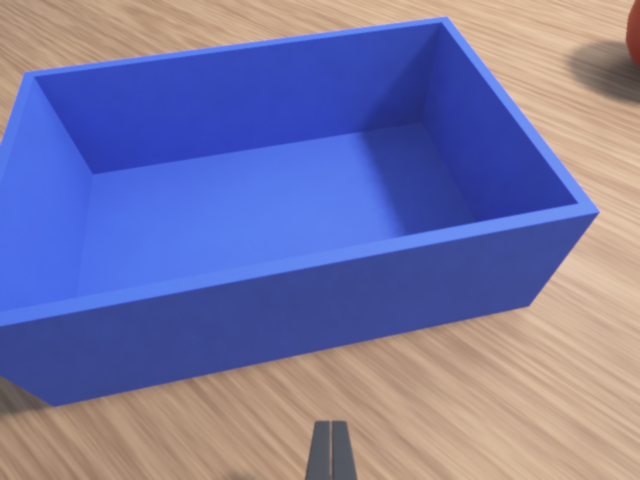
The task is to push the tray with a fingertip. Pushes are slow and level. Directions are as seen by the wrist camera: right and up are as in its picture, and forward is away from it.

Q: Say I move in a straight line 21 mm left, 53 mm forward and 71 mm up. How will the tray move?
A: It slides along with almost no turn.

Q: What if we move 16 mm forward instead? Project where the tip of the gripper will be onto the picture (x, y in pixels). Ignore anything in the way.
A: (329, 403)

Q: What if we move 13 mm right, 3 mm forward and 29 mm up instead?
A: (382, 310)

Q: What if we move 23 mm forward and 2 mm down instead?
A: (328, 401)

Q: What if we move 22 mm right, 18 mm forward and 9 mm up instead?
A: (407, 370)
